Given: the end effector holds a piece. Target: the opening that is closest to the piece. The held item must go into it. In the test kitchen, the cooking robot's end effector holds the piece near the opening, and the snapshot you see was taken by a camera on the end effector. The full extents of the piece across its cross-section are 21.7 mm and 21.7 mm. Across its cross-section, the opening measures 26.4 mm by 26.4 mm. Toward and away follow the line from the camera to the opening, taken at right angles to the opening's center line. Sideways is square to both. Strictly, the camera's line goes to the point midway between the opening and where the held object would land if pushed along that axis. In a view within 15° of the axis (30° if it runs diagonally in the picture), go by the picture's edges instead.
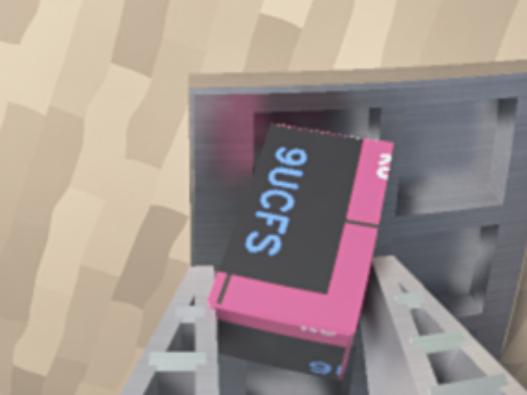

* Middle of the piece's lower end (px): [329, 168]
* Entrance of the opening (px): [315, 168]
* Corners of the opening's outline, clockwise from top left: [253, 112], [381, 107], [372, 218], [251, 225]
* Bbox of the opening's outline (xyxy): [251, 107, 381, 225]
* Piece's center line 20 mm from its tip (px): [304, 259]
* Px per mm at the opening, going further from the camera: 4.2
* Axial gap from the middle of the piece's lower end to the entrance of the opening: 14 mm
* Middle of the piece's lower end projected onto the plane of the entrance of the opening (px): [316, 138]
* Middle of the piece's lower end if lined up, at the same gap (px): [328, 200]

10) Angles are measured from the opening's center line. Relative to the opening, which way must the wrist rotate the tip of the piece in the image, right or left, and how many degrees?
Left, 29 degrees

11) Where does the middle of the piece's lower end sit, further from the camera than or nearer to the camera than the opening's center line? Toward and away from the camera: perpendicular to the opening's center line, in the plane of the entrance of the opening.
Nearer

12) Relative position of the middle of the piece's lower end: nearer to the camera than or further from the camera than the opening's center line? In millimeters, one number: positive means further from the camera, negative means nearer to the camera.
-6

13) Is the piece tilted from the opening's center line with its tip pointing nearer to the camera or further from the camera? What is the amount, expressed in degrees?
20° nearer

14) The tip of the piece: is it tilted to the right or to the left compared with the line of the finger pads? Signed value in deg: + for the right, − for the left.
19

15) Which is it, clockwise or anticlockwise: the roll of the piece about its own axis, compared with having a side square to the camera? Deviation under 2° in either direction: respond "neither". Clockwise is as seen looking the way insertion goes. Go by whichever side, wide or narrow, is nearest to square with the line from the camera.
Anticlockwise
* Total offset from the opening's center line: 7 mm
